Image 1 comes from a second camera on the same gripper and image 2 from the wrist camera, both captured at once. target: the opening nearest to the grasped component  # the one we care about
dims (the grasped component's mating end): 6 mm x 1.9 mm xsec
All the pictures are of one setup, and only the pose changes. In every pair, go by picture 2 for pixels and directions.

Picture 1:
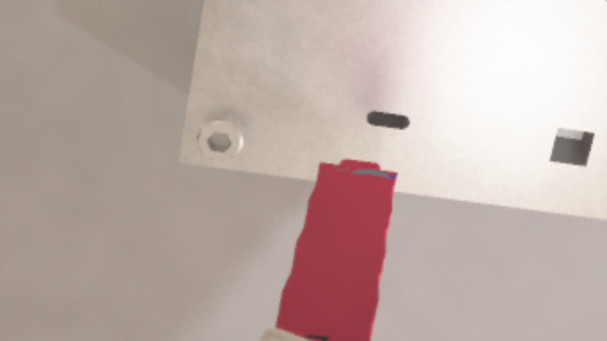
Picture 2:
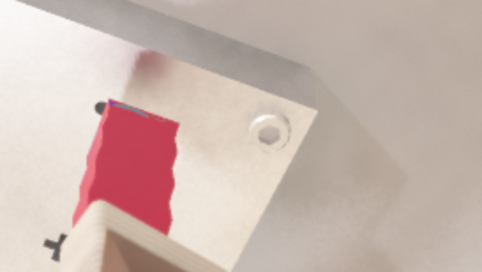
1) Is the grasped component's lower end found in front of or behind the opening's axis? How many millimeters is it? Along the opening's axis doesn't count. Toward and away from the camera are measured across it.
In front, 3.5 mm
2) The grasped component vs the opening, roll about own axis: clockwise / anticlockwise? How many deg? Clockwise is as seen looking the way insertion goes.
0°
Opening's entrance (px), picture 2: (114, 112)
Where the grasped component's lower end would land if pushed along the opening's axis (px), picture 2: (139, 96)
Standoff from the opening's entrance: 6.4 mm

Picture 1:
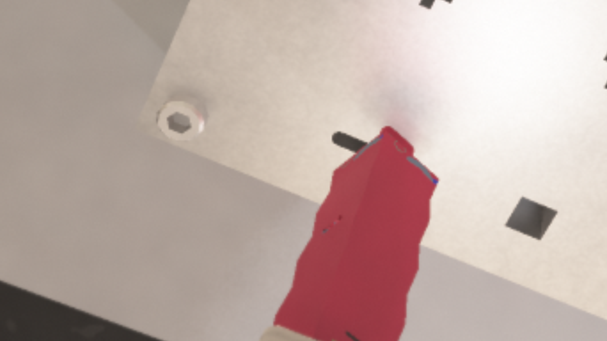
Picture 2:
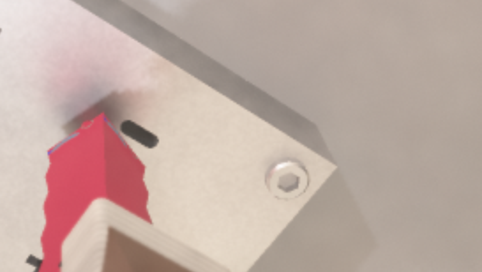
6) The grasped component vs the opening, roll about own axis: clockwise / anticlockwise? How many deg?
Clockwise, 21°
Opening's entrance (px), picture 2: (139, 134)
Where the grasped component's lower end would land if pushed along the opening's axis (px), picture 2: (95, 135)
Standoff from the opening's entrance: 0.1 mm

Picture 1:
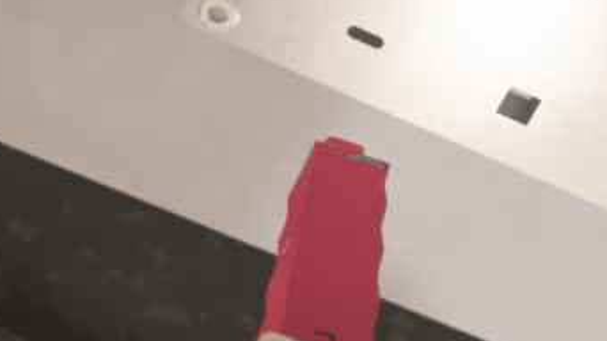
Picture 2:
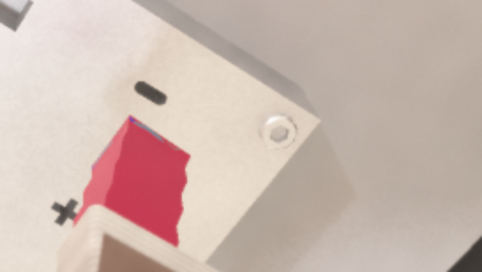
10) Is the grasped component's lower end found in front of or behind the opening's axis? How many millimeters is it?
In front, 3.5 mm
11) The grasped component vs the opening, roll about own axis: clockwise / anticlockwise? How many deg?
0°
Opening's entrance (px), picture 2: (150, 93)
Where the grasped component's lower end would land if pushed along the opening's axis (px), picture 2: (134, 77)
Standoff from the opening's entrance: 25.1 mm

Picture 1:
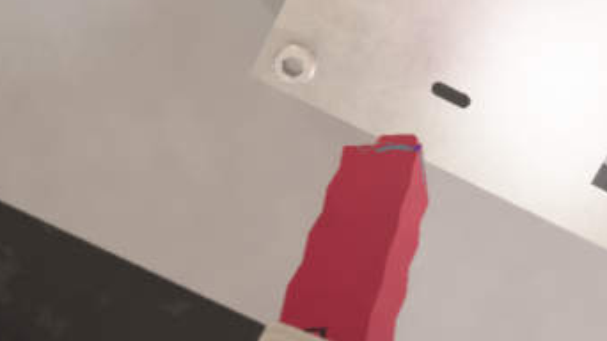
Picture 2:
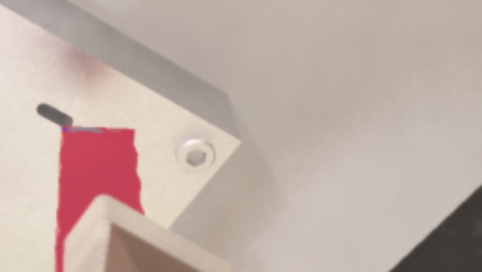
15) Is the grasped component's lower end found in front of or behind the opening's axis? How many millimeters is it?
In front, 1.6 mm
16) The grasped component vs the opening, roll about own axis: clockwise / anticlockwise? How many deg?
Anticlockwise, 30°
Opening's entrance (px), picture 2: (54, 115)
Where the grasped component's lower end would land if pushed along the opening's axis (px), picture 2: (93, 105)
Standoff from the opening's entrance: 9.3 mm
